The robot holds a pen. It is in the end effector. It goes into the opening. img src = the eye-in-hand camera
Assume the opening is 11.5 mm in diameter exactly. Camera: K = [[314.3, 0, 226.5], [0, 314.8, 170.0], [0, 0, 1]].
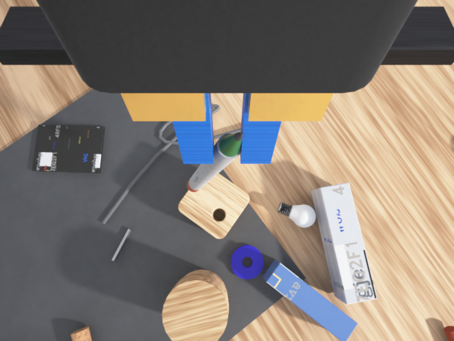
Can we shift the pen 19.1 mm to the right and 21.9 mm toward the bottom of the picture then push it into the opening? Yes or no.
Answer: No. Swing the pen's tail end 13° to the left, pivoting on its leading end. Then make that move, and slide it straight in.
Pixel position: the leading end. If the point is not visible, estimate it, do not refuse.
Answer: (193, 185)
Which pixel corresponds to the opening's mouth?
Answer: (219, 214)
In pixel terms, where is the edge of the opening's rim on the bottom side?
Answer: (218, 221)
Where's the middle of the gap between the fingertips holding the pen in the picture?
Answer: (226, 153)
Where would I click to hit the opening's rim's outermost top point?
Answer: (219, 208)
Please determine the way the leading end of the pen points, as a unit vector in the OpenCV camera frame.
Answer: [-0.22, 0.18, 0.96]
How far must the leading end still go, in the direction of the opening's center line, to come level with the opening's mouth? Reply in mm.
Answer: Can't tell exactly from nearly end-on: about 11 to 40 mm. A look from the side would help.
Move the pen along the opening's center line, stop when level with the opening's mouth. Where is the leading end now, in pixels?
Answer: (197, 189)
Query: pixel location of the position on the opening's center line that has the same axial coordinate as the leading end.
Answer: (217, 213)
